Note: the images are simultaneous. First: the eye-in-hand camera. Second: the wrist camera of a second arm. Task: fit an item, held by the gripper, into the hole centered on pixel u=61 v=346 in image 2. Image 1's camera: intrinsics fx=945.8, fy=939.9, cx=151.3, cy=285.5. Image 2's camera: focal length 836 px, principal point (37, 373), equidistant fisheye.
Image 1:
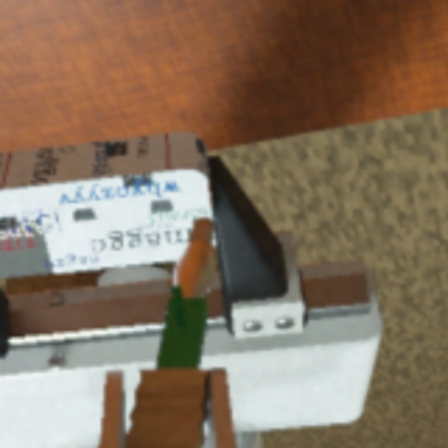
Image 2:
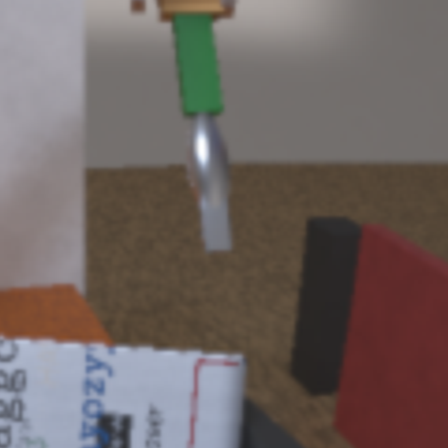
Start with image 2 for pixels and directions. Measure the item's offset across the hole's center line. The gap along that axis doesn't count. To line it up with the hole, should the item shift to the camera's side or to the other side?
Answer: the camera's side

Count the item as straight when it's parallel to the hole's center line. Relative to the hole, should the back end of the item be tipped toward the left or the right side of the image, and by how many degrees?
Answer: Toward the right side, 9 degrees

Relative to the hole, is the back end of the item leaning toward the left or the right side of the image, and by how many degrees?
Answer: Toward the left side, 9 degrees

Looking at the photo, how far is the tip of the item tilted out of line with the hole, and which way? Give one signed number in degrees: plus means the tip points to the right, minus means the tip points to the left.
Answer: 9°

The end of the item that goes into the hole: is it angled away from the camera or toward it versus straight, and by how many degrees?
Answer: Away from the camera, 5°

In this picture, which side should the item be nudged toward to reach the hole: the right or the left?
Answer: It should be nudged toward the left.
